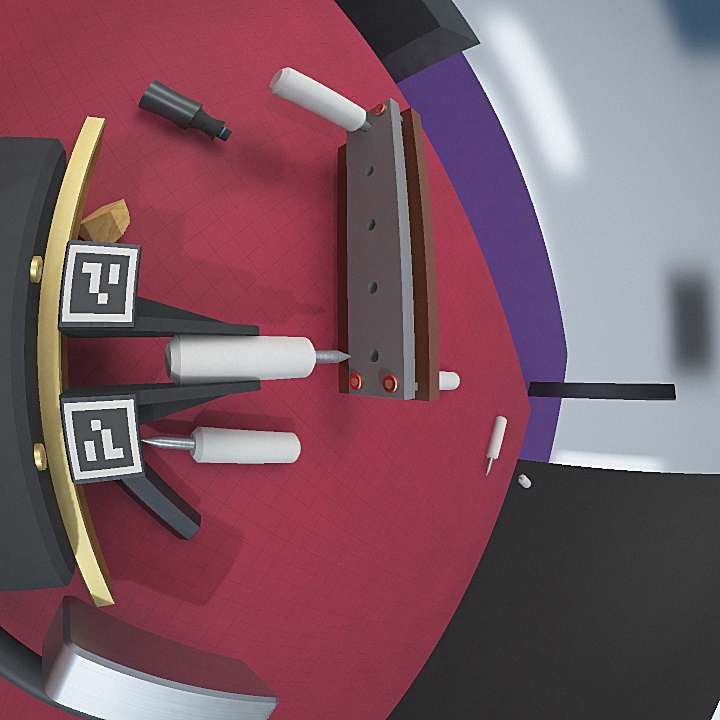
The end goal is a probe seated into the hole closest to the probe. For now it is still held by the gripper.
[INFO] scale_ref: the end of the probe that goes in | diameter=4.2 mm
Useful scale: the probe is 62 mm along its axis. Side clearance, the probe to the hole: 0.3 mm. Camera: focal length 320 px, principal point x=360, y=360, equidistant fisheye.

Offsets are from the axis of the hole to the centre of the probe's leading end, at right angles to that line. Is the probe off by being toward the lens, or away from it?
Away from the lens, 1.6 mm.
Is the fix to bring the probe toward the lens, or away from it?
Toward the lens, 1.6 mm.
